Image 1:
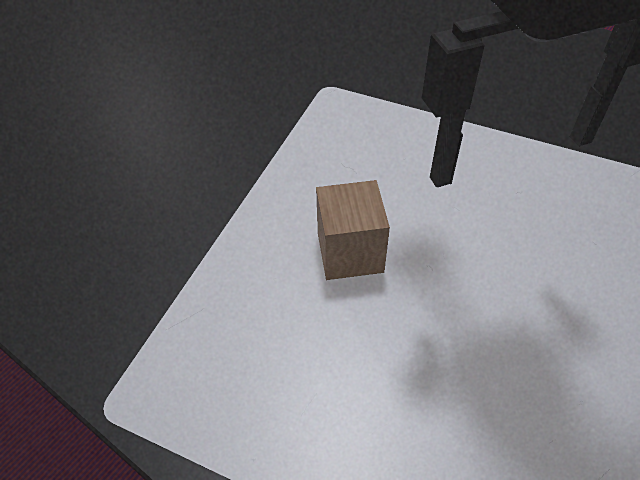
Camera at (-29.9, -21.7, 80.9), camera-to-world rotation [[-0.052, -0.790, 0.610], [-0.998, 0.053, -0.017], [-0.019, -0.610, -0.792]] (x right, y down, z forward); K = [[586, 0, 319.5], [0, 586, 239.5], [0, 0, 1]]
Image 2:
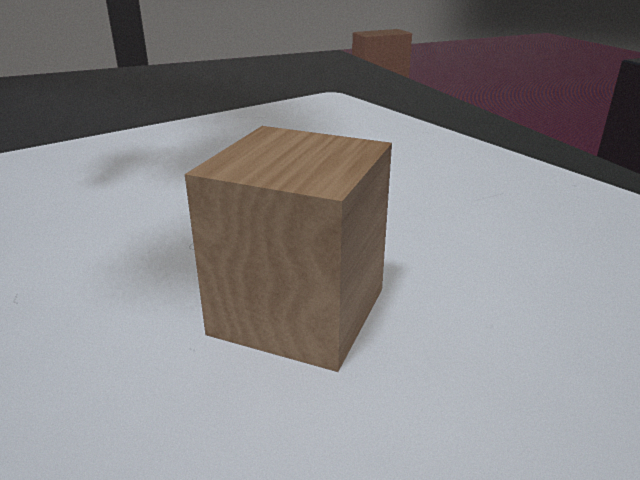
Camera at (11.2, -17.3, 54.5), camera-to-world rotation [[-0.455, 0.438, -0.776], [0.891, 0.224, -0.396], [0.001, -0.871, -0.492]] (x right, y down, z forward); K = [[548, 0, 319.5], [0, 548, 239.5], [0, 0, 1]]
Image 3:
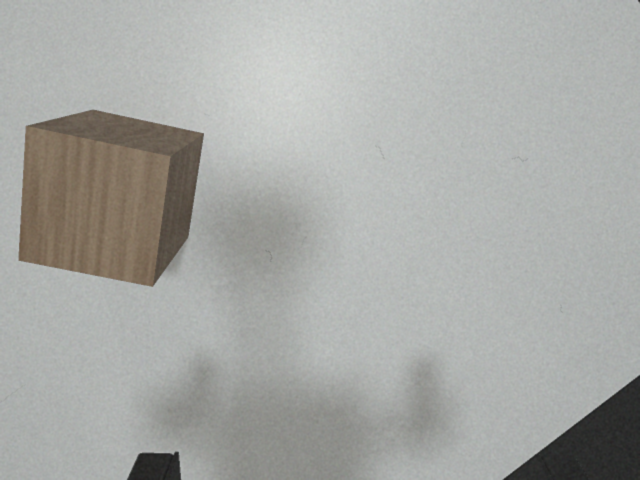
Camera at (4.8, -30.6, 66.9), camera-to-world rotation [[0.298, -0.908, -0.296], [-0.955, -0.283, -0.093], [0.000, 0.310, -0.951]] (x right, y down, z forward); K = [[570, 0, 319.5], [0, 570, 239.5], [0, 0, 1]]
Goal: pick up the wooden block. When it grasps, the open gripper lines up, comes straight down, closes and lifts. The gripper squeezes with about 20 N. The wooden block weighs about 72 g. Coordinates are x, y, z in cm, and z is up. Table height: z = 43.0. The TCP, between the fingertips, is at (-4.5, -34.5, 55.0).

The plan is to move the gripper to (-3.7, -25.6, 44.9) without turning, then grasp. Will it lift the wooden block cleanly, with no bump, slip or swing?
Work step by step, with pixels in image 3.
Open fingertips: (27, 225) and (248, 227)
Their height above the table: 1.9 cm
Way in: clear.
The fingers overlap it by 3.7 cm from their tips.
Width at the pads: 4.7 cm
Once gripped, the pads press on it head-on.
Weight: about 72 g
Center of mass: (120, 190), 1.9 cm horizontally from the middle of where it's gripped
The pads can hold that.
Answer: Yes.

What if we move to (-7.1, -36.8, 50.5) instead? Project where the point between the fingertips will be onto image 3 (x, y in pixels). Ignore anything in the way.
(387, 454)
